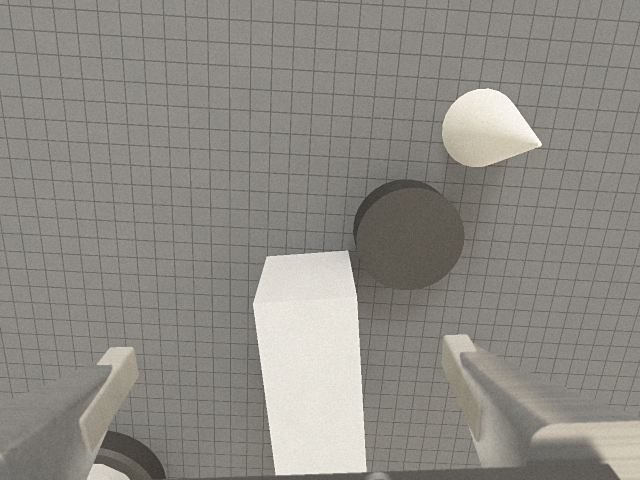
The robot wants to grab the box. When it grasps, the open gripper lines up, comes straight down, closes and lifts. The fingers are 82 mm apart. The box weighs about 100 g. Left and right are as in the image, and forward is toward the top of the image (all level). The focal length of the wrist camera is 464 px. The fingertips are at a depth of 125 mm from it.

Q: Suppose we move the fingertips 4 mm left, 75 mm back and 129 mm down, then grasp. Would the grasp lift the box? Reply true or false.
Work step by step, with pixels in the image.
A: Open fingertips: [227, 348] and [367, 343]
Their height above the table: 43 mm
Way in: clear.
The fingers overlap it by 26 mm from their tips.
Width at the pads: 52 mm
Once gripped, the pads press on it about 5° from head-on.
Weight: about 100 g
Center of mass: [314, 360], 15 mm horizontally from the middle of where it's gripped
The pads can hold that.
Answer: true

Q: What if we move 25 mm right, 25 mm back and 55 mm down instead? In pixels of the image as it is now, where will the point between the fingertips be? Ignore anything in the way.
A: [361, 333]

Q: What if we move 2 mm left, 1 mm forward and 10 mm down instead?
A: [283, 334]

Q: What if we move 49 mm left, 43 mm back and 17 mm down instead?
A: [147, 441]

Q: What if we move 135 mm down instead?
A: [302, 219]
